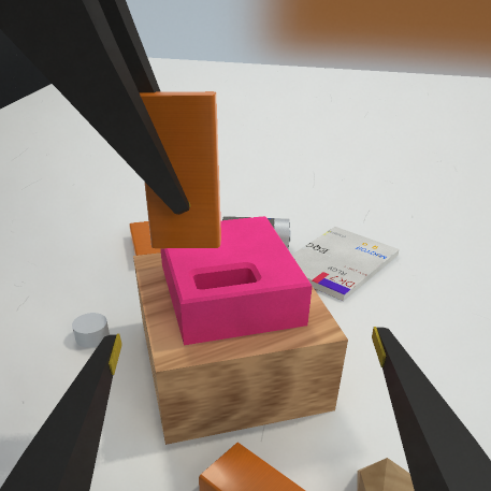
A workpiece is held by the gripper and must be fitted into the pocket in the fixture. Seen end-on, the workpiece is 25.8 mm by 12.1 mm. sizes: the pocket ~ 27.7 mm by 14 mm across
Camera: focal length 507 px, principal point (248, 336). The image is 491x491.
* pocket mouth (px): (224, 275)
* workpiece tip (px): (187, 242)
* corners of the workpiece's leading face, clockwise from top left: (155, 237), (221, 237), (220, 248), (150, 248)
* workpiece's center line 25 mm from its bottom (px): (182, 176)
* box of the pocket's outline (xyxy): [191, 263, 258, 287]
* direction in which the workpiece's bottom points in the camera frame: [0.01, 0.86, 0.51]
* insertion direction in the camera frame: [-0.02, 0.78, 0.63]
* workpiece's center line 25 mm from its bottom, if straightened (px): (183, 179)
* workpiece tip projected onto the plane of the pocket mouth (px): (191, 304)
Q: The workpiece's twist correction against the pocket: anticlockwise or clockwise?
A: The twist correction is anticlockwise.
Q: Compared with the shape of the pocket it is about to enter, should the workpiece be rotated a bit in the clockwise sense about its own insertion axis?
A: No
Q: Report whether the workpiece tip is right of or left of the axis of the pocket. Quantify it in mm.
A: 15.1 mm left
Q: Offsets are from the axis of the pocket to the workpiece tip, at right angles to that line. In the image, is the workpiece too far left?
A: Yes
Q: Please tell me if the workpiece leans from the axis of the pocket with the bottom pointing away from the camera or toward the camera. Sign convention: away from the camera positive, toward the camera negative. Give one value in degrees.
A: -8.5
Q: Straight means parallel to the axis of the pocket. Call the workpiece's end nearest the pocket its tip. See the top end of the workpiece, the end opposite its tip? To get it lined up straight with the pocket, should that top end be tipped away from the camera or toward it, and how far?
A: Toward the camera, 8.5 degrees.
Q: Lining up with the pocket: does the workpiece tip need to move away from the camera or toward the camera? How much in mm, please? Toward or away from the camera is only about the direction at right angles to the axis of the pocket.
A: 22.0 mm away
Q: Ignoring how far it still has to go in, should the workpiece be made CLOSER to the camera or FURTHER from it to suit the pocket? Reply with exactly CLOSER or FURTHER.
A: FURTHER
